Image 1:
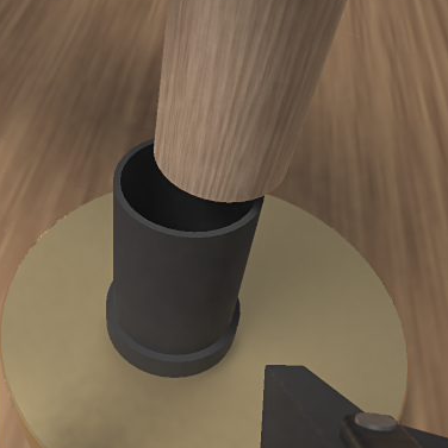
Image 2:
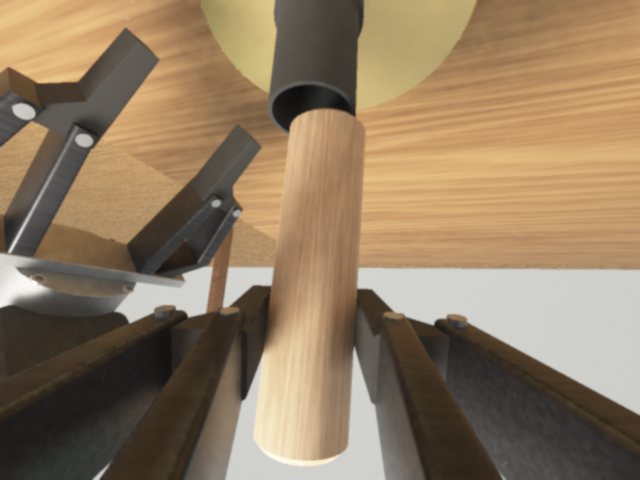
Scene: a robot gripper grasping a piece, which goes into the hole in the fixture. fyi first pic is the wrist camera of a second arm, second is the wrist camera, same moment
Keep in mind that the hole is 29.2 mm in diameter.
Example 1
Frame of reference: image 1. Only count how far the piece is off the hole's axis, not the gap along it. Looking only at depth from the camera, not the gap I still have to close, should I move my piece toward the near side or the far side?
Toward the near side.
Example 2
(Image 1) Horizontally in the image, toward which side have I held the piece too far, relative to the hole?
The right.
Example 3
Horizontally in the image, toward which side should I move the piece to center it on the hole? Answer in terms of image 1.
The left.
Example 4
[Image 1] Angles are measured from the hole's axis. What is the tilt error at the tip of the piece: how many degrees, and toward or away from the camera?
2° away from the camera
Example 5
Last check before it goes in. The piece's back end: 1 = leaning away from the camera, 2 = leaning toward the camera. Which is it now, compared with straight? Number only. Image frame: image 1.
2
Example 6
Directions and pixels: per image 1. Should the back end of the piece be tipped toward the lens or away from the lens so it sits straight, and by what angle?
Away from the lens, 2°
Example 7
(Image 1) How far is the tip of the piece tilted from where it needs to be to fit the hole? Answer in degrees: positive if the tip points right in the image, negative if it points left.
-2°
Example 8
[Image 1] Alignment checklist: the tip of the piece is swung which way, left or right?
left
